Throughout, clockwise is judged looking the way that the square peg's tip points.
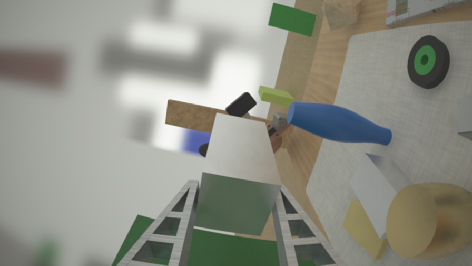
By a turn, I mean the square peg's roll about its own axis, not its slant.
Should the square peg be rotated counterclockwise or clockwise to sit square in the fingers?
counterclockwise

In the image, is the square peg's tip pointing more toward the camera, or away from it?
away
